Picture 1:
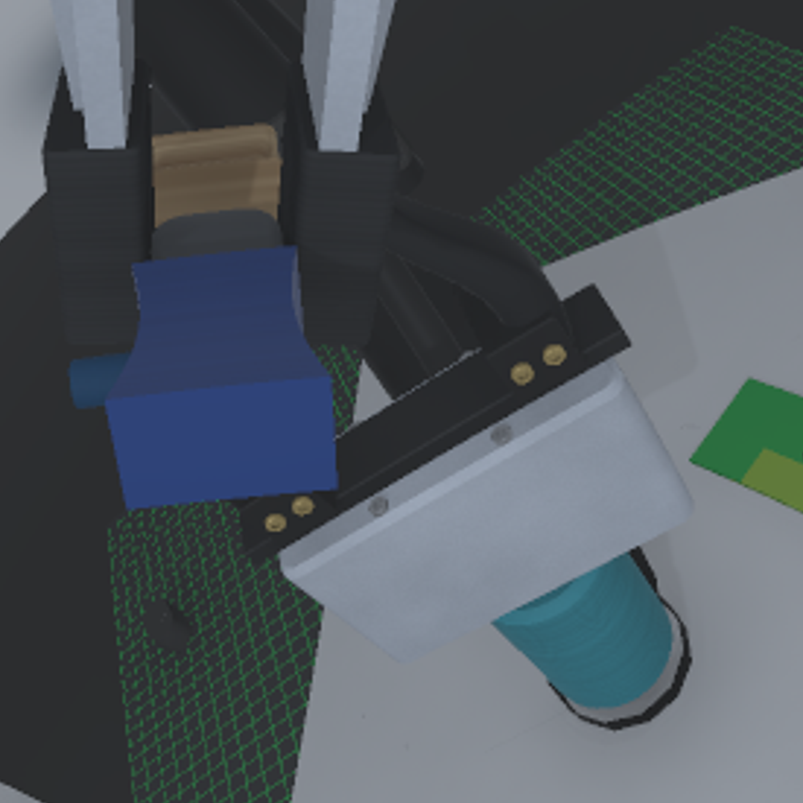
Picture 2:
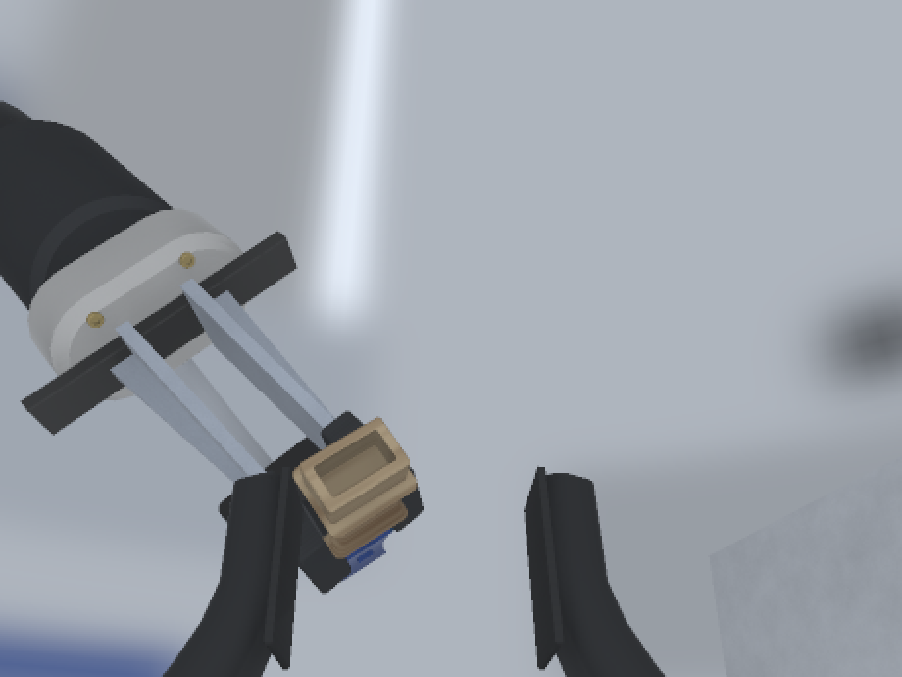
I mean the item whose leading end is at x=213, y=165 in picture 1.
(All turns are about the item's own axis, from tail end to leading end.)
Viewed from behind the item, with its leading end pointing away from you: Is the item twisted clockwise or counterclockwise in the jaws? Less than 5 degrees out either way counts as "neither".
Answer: counterclockwise
